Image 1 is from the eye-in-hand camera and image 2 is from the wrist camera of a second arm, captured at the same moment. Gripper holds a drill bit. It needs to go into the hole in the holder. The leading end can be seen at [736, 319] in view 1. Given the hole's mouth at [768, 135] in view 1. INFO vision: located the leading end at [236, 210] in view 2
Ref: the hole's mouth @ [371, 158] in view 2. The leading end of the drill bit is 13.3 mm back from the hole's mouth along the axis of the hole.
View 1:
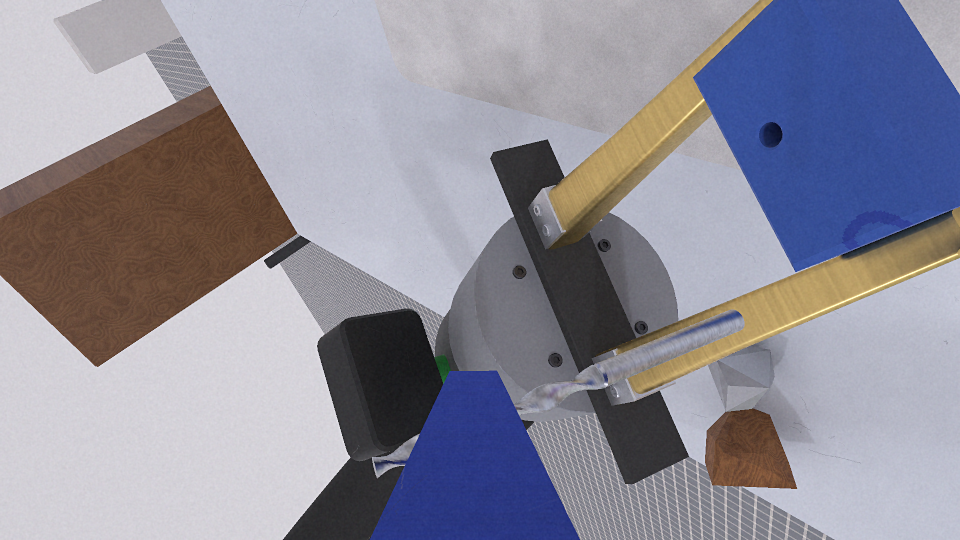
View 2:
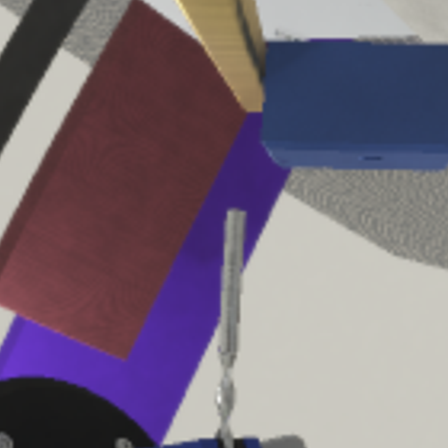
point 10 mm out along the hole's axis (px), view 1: [727, 143]
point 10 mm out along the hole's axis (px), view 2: [370, 205]
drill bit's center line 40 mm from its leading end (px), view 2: [224, 416]
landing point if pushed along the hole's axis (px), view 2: [240, 144]
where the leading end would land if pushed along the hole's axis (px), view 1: [788, 298]
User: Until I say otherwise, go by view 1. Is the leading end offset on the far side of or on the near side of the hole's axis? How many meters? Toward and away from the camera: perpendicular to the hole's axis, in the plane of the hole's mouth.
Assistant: far side, 0.0066 m
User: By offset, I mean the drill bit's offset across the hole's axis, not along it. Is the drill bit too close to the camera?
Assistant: No.
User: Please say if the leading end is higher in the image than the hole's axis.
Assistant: no
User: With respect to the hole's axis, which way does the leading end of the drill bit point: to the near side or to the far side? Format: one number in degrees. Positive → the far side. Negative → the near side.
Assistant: -4
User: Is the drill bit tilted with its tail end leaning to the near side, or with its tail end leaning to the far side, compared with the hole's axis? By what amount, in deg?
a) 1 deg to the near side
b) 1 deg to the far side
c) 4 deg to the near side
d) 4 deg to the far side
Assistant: d
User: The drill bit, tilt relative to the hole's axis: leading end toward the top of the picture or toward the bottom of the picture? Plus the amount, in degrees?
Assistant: up, 1 deg
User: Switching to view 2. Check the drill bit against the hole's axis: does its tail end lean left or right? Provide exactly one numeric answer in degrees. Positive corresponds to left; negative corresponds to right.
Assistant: 1
